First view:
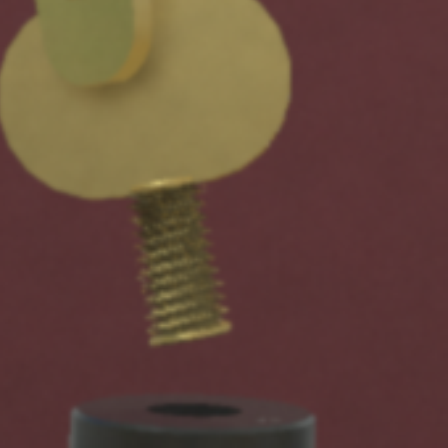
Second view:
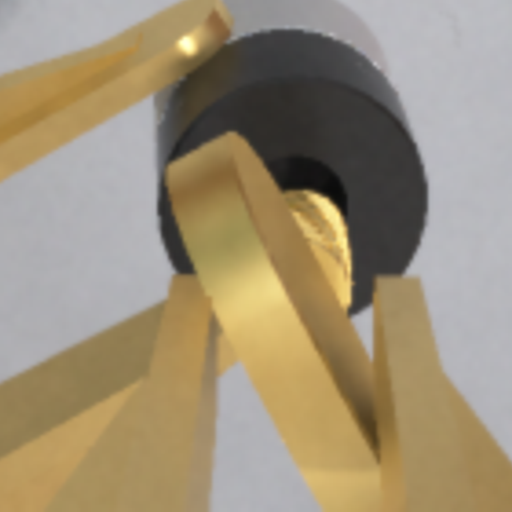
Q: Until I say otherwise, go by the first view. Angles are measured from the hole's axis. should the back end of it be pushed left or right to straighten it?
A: right

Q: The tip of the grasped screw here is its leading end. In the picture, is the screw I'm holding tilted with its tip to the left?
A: No

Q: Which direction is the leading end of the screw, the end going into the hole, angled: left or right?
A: right
